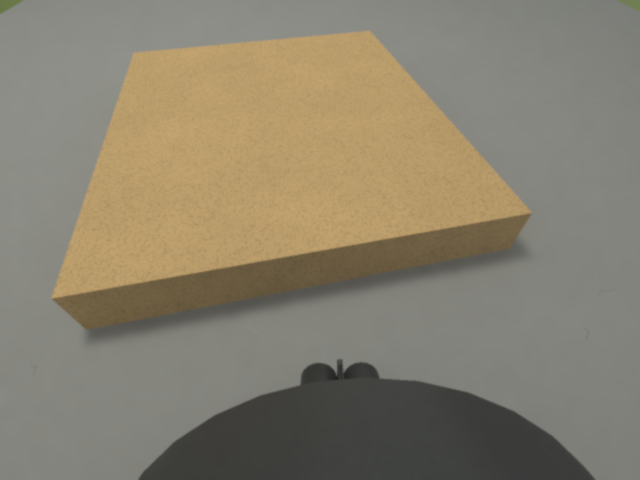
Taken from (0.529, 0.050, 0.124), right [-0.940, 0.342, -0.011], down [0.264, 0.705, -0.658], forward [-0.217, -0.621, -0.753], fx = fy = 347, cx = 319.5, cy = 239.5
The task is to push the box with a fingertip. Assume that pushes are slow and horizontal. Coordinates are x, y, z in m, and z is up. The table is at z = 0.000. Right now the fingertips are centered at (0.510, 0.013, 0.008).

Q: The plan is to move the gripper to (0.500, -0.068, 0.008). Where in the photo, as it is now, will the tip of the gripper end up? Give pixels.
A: (295, 208)

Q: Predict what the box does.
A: It slides along with almost no turn.

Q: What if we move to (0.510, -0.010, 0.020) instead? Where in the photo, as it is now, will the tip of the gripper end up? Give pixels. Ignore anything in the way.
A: (316, 302)
